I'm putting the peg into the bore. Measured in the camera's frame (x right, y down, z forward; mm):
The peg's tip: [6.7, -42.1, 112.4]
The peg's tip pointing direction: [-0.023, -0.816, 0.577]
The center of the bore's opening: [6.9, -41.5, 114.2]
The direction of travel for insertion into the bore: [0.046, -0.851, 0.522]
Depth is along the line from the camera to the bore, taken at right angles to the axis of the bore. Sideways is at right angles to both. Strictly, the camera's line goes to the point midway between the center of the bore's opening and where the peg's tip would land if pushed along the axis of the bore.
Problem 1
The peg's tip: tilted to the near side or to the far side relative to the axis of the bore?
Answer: Far side

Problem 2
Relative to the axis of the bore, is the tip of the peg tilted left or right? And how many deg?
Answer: Left, 4°

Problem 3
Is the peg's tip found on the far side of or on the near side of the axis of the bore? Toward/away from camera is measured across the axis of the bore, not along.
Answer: Near side
